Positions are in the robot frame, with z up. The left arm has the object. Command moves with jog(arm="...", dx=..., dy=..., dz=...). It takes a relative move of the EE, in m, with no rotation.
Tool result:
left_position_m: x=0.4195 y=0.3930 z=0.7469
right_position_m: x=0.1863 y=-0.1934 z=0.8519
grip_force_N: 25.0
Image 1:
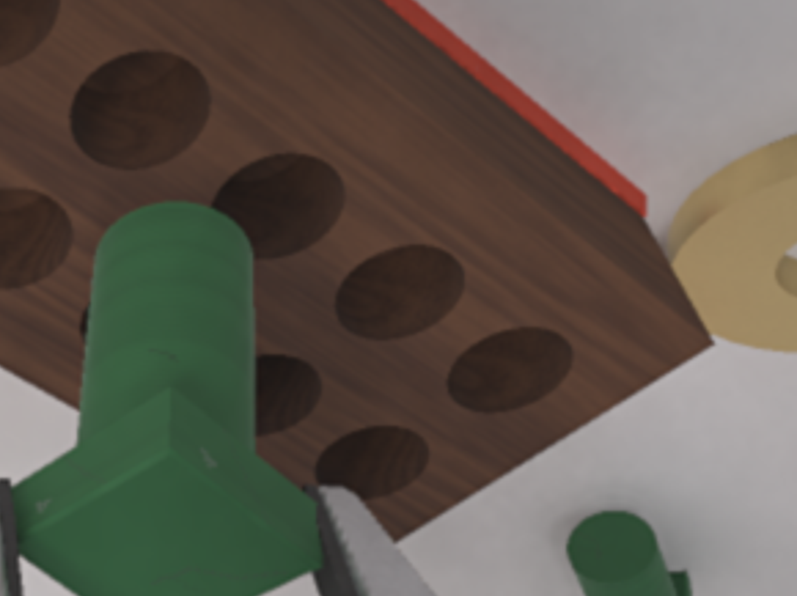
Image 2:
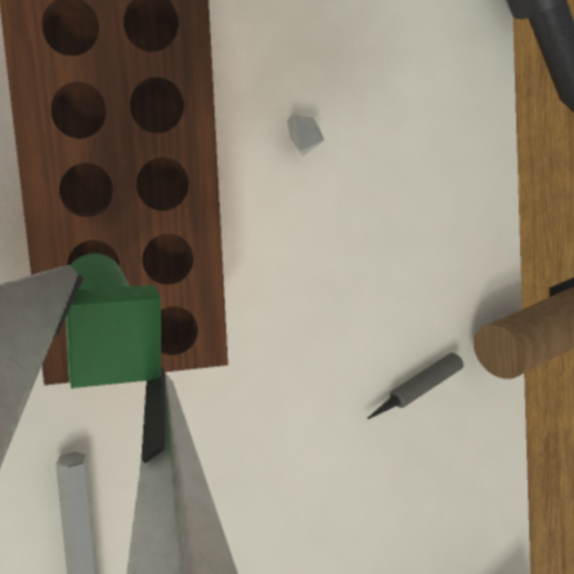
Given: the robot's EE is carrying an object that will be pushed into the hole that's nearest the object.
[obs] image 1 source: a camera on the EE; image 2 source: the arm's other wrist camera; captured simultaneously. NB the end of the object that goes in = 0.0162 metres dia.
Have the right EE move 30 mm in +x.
jog(arm="right", dx=0.0300, dy=0.0000, dz=0.0000)
